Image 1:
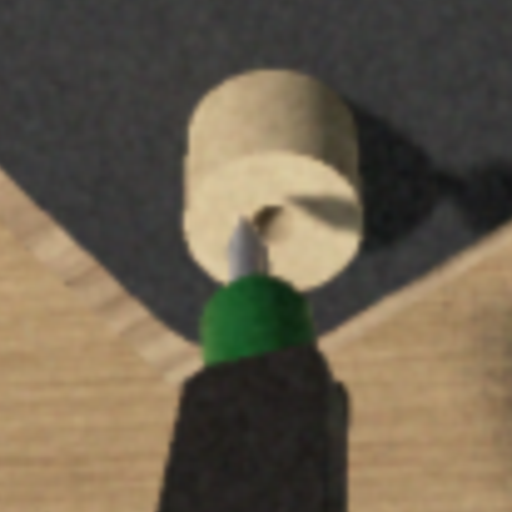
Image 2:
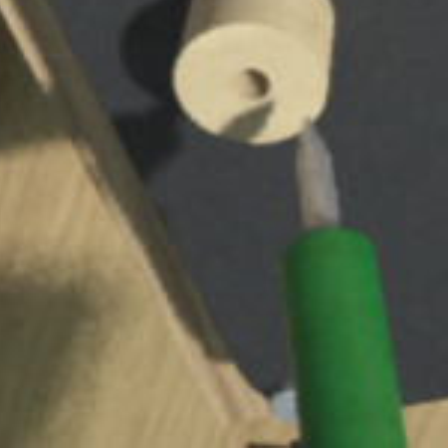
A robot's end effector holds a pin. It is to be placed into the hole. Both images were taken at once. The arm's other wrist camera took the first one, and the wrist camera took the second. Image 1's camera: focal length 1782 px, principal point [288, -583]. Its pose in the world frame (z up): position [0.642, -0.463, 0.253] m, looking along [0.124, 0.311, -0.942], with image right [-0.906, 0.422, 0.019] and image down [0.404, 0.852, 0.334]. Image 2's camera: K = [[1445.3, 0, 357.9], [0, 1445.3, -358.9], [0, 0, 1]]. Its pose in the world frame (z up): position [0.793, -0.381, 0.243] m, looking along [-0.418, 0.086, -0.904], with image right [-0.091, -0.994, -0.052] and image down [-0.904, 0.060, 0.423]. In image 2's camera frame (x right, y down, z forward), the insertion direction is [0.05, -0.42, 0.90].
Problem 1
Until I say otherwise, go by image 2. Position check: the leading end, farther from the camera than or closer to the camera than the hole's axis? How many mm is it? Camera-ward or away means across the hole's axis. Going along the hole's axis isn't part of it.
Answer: Closer, 1.4 mm
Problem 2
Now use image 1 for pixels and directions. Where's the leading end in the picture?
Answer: [242, 216]
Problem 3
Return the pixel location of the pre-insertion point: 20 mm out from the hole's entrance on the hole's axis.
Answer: [276, 422]
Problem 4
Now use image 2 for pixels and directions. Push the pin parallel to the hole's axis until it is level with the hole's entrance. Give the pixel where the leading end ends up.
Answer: [310, 82]
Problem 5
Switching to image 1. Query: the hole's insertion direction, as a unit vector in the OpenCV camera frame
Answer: [-0.02, -0.33, 0.94]
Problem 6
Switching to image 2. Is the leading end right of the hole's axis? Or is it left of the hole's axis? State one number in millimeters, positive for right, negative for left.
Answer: 6.1
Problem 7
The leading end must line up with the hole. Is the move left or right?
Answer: Left
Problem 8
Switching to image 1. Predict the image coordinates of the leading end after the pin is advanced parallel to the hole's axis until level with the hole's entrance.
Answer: [242, 173]
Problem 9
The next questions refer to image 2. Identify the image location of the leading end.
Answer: [306, 117]
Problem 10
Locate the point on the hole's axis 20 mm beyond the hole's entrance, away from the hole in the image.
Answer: [223, 241]
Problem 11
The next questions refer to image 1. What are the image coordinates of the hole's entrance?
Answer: [273, 224]
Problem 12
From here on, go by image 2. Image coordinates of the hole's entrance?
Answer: [250, 84]
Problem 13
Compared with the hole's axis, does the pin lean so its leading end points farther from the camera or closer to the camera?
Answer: Closer
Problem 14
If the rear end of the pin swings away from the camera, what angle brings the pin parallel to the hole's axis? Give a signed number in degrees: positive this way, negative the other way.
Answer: -7.4
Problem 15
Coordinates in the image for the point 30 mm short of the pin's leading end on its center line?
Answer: [350, 420]
